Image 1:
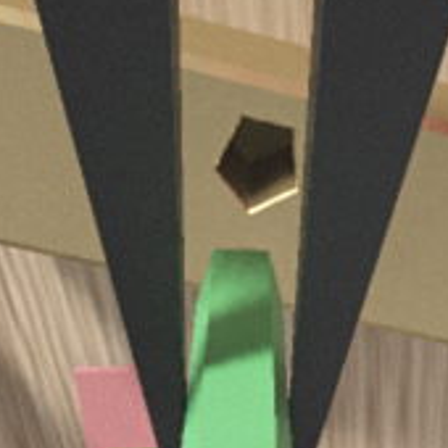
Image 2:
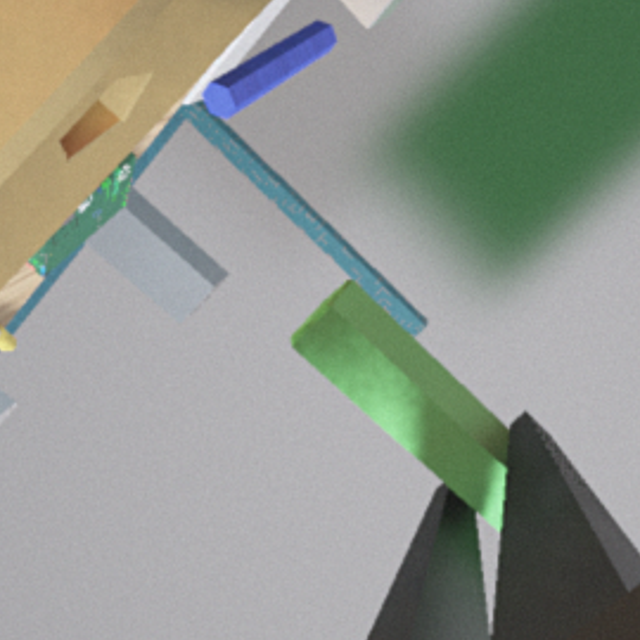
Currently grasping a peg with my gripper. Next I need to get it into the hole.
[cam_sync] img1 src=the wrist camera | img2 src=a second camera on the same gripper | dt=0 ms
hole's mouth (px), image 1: [259, 164]
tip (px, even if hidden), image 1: [240, 287]
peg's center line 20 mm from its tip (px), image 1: [239, 341]
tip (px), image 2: [315, 312]
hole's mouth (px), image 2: [104, 116]
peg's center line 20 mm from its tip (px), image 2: [409, 397]
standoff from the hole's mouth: 36.5 mm
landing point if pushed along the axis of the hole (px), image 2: [116, 129]
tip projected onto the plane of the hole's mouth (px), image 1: [241, 211]
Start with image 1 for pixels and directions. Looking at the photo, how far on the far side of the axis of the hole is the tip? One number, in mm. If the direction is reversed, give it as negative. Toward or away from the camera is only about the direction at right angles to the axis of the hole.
8.1
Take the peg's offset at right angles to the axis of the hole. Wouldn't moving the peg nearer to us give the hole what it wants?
Yes
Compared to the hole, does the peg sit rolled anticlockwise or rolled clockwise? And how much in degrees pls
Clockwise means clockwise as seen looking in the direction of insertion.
12° anticlockwise
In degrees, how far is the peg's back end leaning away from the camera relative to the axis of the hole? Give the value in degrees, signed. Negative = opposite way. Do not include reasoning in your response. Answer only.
0
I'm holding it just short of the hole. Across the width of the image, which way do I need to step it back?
To the right.
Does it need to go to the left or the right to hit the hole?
right
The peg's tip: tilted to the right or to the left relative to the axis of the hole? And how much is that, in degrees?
0°
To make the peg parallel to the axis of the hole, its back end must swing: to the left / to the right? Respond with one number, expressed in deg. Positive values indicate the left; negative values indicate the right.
0
